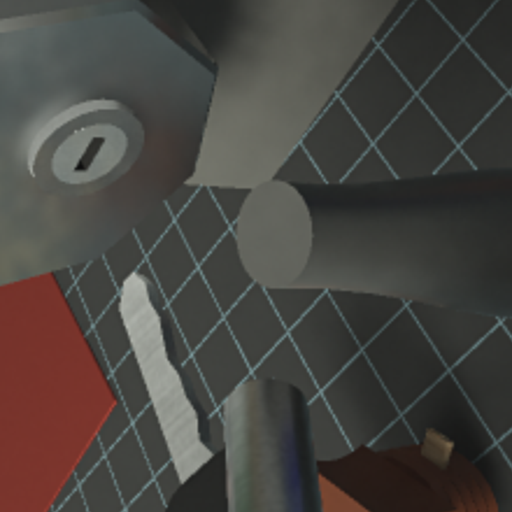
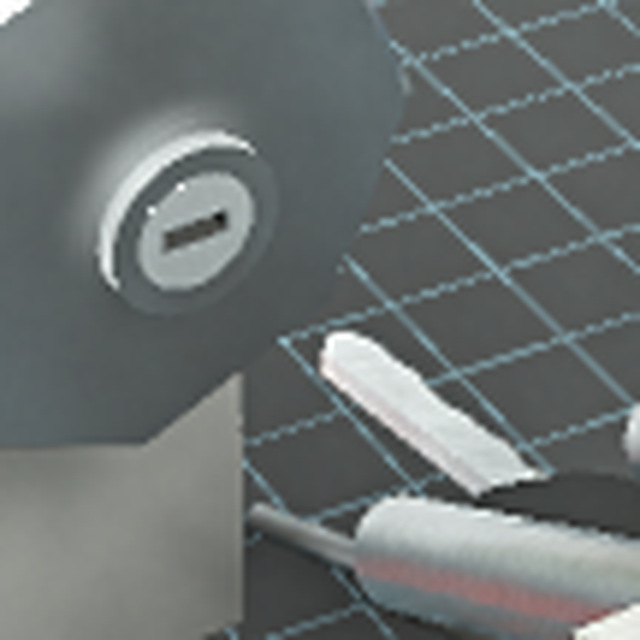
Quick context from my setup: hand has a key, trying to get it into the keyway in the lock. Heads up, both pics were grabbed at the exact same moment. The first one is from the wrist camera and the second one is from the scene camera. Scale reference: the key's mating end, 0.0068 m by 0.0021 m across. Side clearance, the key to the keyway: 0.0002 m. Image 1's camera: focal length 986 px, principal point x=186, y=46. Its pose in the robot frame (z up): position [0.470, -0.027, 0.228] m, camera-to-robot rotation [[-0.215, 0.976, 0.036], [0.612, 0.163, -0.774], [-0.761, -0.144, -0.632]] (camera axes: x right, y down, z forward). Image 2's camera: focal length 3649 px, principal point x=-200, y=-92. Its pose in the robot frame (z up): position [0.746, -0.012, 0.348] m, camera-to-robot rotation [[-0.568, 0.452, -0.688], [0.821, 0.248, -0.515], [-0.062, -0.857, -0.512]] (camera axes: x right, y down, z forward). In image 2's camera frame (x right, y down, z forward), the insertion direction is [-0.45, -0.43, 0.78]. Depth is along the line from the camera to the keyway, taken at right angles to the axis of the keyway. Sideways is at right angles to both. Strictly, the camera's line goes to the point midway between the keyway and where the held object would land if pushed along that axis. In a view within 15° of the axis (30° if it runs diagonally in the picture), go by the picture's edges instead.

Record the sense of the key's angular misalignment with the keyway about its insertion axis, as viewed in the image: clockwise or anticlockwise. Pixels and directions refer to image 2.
clockwise
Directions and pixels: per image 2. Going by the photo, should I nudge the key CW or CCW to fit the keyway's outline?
Nudge it 12° CCW.
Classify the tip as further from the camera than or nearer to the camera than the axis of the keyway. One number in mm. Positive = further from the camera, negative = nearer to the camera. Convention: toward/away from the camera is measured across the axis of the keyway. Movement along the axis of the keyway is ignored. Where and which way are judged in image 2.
-3.2
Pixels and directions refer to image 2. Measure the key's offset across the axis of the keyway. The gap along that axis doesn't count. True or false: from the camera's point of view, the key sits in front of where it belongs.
True
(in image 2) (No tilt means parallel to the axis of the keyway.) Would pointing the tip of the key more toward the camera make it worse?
No
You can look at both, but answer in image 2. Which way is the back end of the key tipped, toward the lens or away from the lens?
Toward the lens
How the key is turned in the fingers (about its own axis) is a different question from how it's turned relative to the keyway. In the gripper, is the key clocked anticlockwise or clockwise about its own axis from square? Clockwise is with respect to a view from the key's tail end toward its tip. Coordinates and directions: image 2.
Clockwise
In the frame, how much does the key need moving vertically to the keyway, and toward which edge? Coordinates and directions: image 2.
1.3 mm, toward the bottom edge
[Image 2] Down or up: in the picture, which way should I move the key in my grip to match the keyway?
down
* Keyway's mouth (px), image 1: x=89, y=154
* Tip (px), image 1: x=133, y=278
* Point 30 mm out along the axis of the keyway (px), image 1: x=169, y=301
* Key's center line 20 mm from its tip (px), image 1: x=180, y=400
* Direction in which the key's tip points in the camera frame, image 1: [-0.33, -0.60, 0.73]
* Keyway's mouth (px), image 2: x=195, y=231
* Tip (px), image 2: x=336, y=343
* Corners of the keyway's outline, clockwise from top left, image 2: x=163, y=232, x=227, y=208, x=227, y=230, x=163, y=253
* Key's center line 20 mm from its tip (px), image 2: x=463, y=442
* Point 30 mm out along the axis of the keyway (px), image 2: x=373, y=398
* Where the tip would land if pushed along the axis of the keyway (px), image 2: x=188, y=205
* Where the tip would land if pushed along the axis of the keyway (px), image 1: x=70, y=156
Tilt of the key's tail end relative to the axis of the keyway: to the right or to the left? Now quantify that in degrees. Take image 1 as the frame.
5° left
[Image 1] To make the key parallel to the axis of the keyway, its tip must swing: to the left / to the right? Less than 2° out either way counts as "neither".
Left
